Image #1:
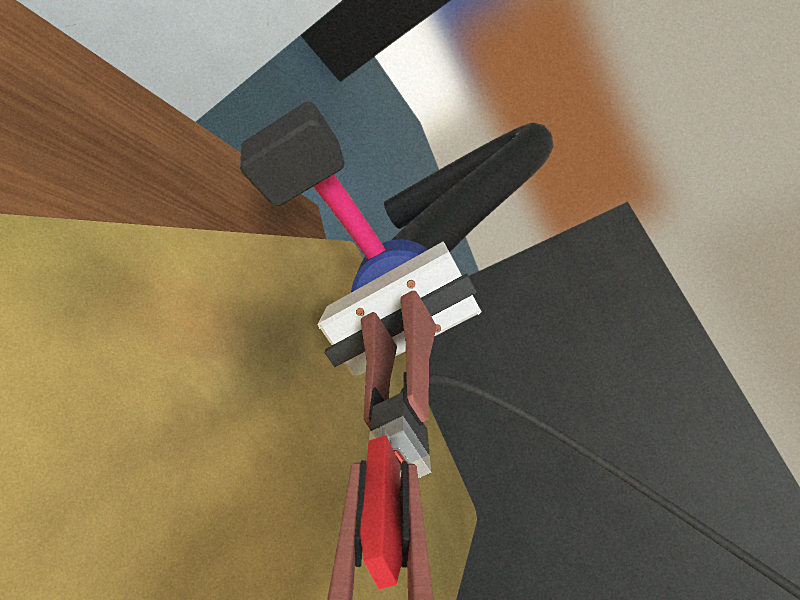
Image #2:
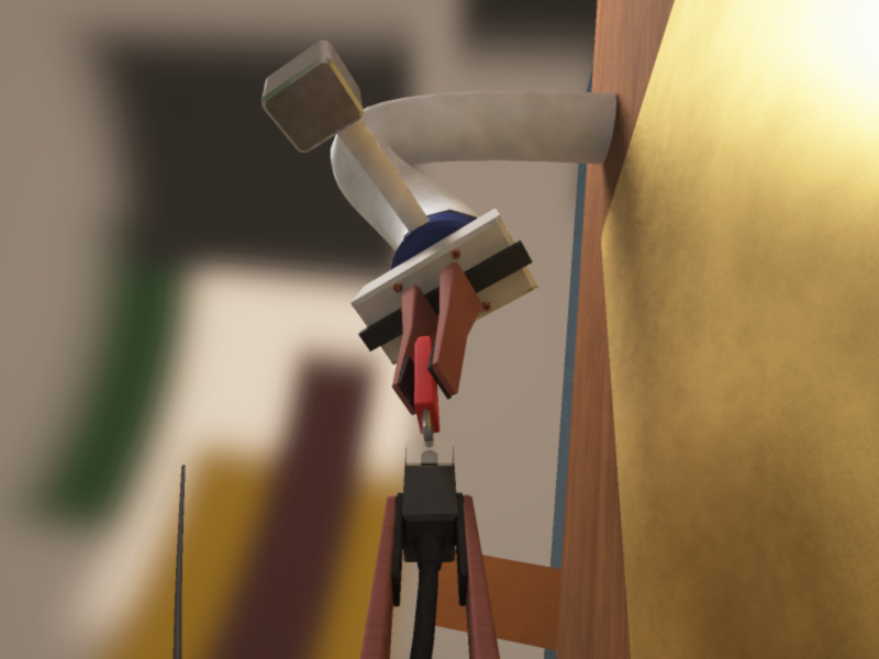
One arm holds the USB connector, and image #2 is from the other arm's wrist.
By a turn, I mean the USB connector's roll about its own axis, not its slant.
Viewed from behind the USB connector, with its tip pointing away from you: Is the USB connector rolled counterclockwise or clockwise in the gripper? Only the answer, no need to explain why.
counterclockwise
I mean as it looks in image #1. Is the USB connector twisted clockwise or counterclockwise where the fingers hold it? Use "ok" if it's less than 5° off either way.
counterclockwise
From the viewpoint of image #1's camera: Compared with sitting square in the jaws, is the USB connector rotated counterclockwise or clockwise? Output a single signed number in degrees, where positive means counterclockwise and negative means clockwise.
23
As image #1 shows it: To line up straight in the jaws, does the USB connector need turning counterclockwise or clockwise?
clockwise
